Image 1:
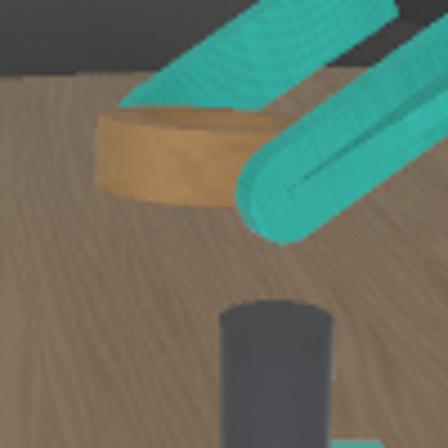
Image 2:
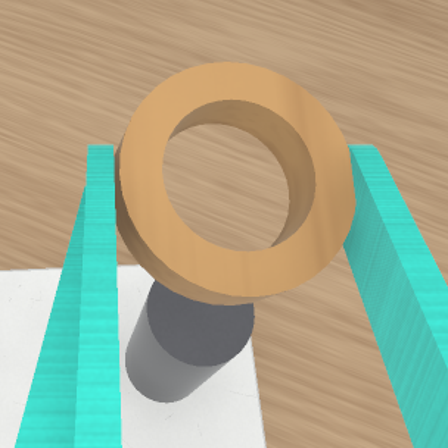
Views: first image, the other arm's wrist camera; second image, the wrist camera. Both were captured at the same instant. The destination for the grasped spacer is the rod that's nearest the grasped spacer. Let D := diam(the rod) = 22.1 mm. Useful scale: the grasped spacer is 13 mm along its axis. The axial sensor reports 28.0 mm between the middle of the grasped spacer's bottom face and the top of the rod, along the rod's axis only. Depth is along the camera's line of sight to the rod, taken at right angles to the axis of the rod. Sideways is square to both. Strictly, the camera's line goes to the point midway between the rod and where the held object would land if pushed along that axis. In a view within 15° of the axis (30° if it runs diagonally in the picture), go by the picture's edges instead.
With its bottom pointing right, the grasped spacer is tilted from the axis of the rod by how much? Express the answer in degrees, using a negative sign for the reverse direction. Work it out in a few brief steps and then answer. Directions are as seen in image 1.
Bottom at (207, 189)
10 mm back along its center line: (210, 134)
If it were straight, that would be at (207, 135)
The difference has a component of 3.0 px right
At about 5.64 px/mm, that's 3.0 / 5.64 = 0.5 mm
Its upper end leans asin(0.5 / 10) = 3° that way, so its bottom points left
Answer: -3
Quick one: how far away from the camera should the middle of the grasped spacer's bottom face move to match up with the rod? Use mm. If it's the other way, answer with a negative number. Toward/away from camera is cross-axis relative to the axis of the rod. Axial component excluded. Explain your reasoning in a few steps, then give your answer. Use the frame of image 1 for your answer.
Image 1: bottom at (207, 189), rod at (276, 319)
Image 2: bottom at (219, 191), rod at (200, 310)
Let g be the gap along the axis, d the offset away from image 1's camera, and s the offset to the right in image 1
s ≈ -12.9 mm
In image 1 it looks 23.1 mm out along the axis: 0.93 g + 0.36 d + 0.01 s = 23.1
In image 2 it looks -9.5 mm across the axis (right is positive): 0.99 d + 0.11 s = -9.5
Solving: g = 28.1 mm, d = -8.2 mm
Answer: 8.2
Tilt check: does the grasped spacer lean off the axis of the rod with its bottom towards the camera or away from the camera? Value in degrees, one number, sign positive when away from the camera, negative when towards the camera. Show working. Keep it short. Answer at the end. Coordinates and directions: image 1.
If it were straight, the grasped spacer would be seen about 74° from end-on
It's seen about 81° from end-on
Its upper end leans 81 - 74 = 7° away from the camera, so its bottom points towards the camera
Answer: -7
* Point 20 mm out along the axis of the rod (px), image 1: (277, 219)
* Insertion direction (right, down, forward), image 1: [-0.02, 0.93, 0.37]
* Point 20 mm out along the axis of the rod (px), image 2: (217, 286)
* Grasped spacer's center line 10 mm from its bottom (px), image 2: (234, 177)
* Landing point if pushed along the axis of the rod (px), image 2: (196, 237)
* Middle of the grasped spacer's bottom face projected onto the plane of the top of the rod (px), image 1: (207, 335)
